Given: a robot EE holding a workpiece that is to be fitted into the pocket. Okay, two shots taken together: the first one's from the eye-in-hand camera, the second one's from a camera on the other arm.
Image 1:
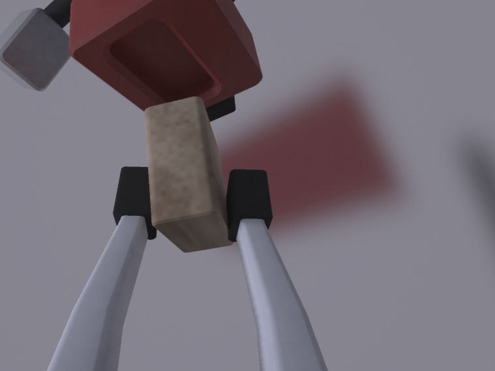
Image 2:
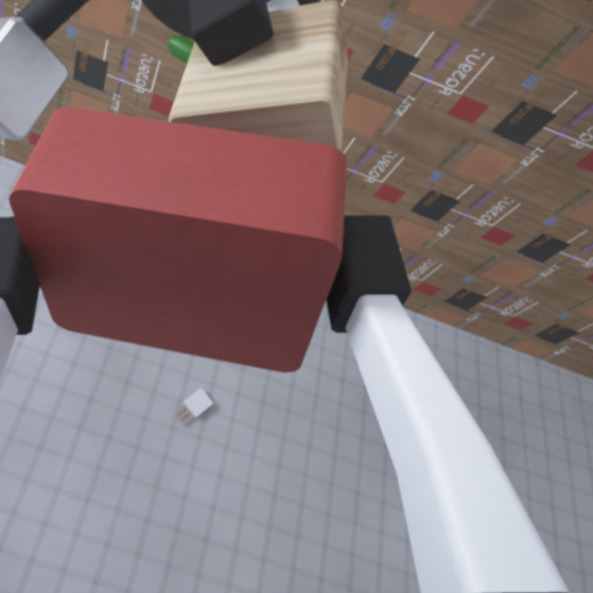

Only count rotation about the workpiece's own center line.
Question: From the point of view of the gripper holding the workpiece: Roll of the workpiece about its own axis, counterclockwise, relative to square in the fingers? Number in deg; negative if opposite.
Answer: +13

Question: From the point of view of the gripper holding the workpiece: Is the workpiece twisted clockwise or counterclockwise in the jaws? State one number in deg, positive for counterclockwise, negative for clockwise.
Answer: +13

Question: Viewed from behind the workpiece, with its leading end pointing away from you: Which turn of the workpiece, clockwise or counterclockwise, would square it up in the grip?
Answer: Clockwise

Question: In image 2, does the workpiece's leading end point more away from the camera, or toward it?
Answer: Toward

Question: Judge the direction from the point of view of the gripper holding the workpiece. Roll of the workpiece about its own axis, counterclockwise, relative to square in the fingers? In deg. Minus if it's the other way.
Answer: +13
